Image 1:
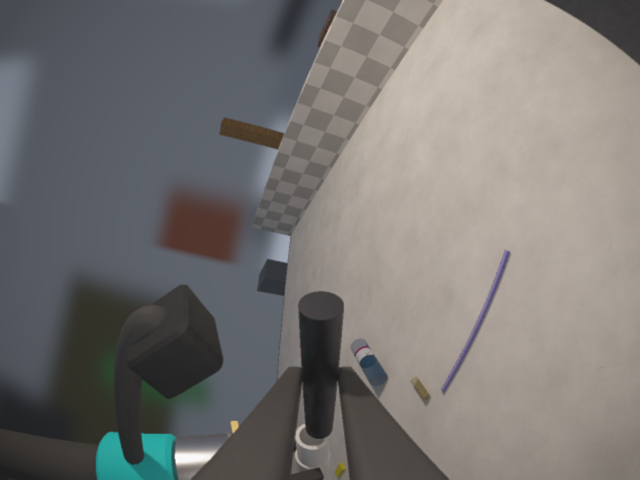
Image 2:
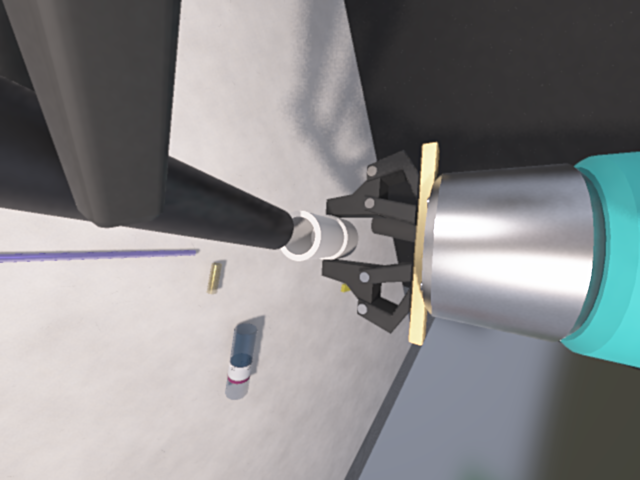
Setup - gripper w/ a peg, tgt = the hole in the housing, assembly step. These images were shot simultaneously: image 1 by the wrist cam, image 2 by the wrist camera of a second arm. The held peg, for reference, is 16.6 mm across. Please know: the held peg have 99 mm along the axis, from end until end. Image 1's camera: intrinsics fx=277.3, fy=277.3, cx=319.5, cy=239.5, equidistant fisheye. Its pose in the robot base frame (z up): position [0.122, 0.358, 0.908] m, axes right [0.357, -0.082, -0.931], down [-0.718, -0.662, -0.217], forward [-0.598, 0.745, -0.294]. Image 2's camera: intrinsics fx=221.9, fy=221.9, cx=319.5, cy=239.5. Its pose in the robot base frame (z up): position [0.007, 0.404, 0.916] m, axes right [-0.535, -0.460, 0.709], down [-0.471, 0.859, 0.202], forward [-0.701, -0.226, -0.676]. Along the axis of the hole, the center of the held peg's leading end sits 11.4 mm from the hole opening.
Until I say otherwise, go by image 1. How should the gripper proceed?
Tilt the peg's rear end 7.2 degrees away from the camera, pivoting on its tip. Move the peg 4 mm left and 1 mm away from the camera. Then guide it straight in.
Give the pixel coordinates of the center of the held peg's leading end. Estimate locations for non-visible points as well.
(319, 427)
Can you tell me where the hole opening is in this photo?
(312, 435)
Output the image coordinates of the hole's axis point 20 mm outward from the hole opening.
(312, 418)
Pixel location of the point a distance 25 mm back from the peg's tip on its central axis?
(319, 408)
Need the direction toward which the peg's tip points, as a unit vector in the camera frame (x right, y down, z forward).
[-0.01, 0.90, 0.43]
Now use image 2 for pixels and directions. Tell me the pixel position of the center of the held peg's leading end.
(275, 228)
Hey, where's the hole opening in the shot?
(298, 235)
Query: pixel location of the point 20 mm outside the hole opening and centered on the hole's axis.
(268, 233)
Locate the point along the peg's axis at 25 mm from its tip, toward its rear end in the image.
(226, 214)
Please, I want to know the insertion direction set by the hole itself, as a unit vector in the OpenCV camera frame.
[0.44, 0.02, 0.90]
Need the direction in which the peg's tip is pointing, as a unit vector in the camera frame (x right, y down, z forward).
[0.39, 0.13, 0.91]
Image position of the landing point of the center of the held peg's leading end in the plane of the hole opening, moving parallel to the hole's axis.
(291, 230)
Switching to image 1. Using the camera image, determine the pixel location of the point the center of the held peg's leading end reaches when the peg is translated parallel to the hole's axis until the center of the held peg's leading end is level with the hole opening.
(318, 436)
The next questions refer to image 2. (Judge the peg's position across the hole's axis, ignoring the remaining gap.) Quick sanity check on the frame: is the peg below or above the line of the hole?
Above
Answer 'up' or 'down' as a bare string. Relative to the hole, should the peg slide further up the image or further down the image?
down
